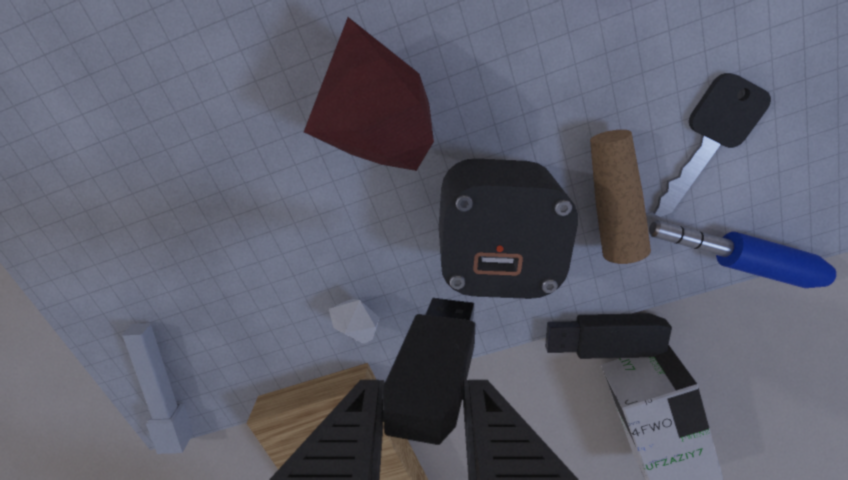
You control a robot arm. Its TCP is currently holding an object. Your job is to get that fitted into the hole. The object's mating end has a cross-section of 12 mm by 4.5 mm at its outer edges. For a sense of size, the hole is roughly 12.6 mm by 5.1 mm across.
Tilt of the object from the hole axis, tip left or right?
Right

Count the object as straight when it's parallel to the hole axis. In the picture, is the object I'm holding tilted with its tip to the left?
No

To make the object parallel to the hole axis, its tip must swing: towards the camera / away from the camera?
Towards

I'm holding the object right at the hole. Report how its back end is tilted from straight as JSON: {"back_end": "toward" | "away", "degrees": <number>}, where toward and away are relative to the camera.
{"back_end": "toward", "degrees": 3}

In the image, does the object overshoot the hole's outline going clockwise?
No.

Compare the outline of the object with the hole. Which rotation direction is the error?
Counterclockwise

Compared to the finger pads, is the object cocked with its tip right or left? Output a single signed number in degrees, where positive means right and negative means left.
13

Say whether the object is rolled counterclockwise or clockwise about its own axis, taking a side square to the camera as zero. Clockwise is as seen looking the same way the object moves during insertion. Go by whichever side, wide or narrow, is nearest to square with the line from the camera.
Counterclockwise

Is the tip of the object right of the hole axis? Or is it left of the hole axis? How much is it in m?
Left, 0.015 m

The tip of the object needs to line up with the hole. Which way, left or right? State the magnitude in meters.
Right, 0.015 m
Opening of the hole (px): [497, 264]
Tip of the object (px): [453, 306]
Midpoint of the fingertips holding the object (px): [424, 388]
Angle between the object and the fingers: 19°
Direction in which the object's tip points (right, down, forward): [0.23, -0.40, 0.89]
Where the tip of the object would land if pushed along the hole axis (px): [449, 274]
